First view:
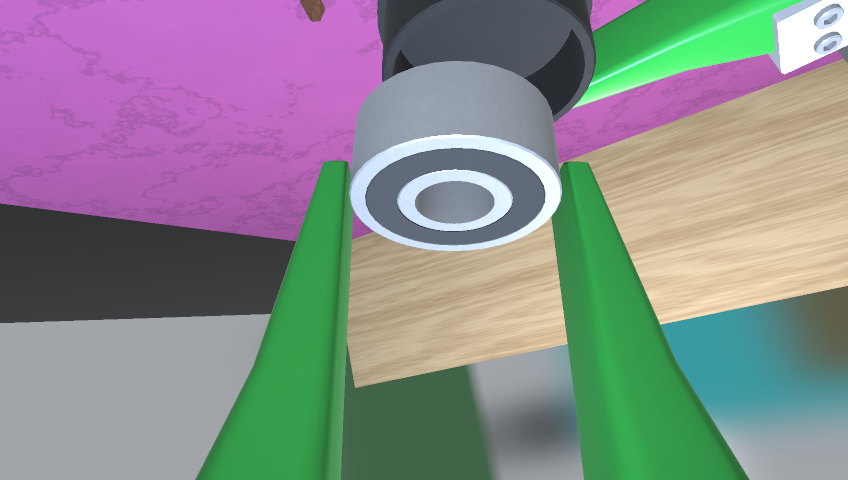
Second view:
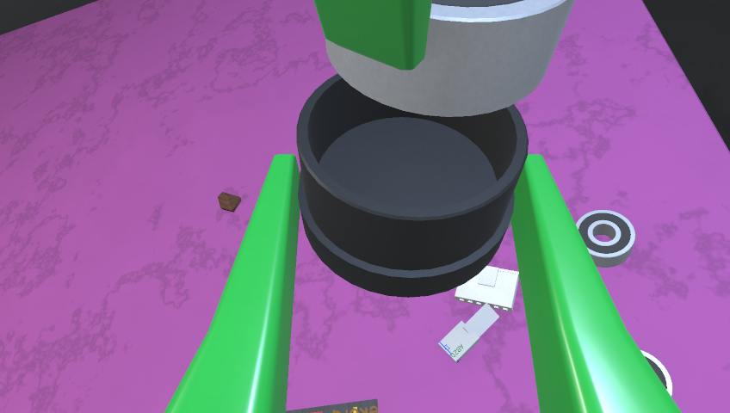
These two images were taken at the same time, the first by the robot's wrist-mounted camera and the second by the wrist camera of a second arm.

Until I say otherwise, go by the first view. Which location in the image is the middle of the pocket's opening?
(487, 80)
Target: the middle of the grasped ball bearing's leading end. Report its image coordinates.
(453, 135)
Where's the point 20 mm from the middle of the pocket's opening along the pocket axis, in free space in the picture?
(493, 164)
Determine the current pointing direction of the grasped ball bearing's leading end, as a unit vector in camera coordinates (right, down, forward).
[0.01, -0.88, 0.48]
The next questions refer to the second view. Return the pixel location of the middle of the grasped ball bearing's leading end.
(435, 41)
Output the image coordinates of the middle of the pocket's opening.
(411, 125)
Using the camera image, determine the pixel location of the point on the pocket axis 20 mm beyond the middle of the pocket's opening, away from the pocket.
(422, 24)
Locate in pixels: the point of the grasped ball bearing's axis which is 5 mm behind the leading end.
(440, 13)
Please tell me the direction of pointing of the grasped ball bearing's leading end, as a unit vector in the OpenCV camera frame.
[-0.03, 0.60, 0.80]
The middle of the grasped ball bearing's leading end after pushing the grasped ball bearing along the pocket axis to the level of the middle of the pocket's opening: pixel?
(427, 102)
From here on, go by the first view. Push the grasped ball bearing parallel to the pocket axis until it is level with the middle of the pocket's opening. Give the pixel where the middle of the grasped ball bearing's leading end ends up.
(451, 82)
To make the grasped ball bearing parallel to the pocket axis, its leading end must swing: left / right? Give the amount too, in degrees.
Left, 1 degree
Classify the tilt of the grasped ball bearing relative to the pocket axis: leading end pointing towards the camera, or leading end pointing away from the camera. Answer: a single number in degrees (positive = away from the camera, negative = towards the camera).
1
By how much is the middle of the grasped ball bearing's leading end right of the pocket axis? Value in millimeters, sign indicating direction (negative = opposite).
-7.0
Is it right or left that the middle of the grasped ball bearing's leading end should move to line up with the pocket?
Right
